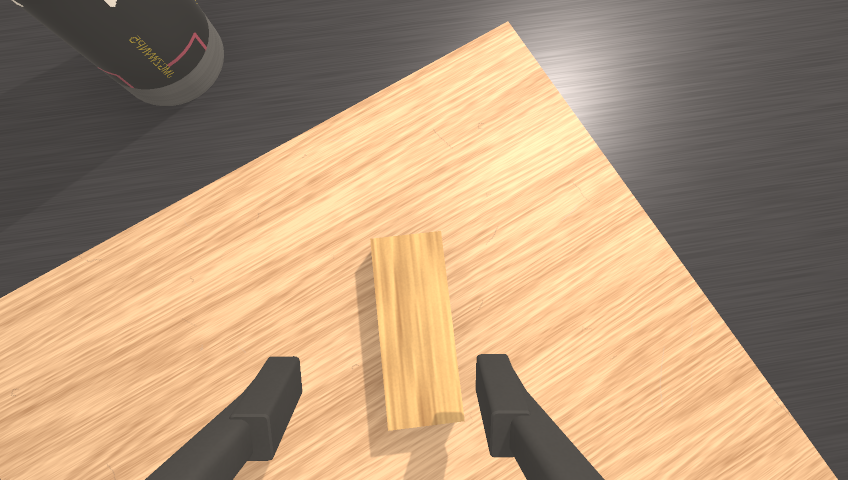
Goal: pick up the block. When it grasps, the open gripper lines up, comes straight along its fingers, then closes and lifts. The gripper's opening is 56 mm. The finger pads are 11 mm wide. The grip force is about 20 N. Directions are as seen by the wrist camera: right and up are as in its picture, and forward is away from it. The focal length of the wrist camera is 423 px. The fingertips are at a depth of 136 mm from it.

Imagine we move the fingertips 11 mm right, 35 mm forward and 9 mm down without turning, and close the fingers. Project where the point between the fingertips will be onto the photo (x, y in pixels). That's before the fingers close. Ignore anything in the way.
(422, 369)

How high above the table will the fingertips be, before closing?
7 mm

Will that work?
Yes.
